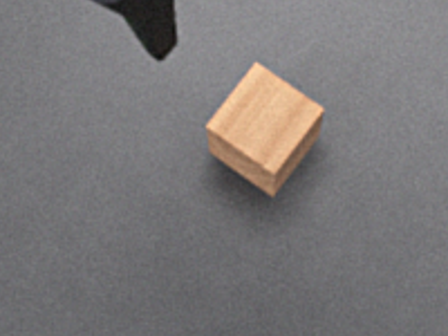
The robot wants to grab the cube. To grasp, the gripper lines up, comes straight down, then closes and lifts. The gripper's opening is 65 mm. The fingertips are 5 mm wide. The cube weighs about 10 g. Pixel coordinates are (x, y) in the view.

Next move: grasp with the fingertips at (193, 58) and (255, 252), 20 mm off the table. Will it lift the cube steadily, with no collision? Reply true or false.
false
